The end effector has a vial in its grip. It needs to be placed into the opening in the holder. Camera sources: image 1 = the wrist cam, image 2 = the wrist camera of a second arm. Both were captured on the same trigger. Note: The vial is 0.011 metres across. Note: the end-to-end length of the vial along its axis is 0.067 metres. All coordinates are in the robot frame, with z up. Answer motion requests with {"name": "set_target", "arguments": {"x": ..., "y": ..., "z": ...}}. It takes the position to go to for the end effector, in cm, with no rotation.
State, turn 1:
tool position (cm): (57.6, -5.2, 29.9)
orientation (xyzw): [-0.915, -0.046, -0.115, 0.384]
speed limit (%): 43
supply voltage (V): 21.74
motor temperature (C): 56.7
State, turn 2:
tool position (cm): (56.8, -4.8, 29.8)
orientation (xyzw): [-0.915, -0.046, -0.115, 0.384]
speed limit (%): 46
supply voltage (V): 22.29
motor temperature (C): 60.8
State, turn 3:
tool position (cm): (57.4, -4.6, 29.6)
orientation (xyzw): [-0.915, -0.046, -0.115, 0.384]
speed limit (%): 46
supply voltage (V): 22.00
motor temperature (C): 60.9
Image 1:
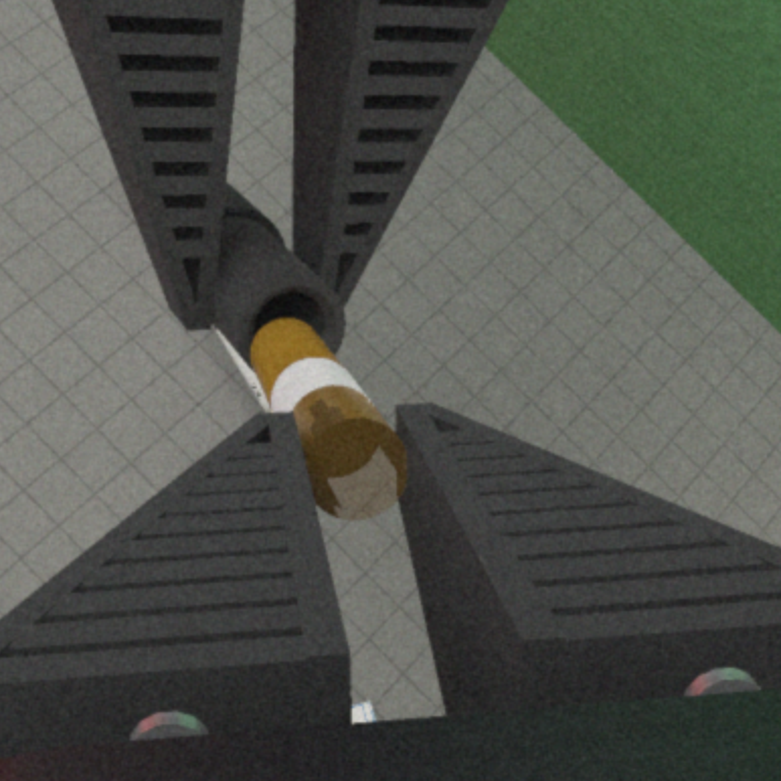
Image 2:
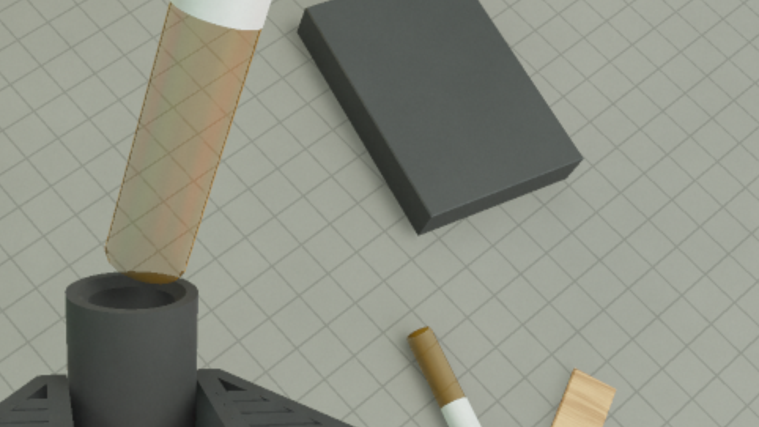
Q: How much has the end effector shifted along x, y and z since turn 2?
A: (0.6, 0.2, -0.2)
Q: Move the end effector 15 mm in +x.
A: {"name": "set_target", "arguments": {"x": 58.9, "y": -4.6, "z": 29.6}}
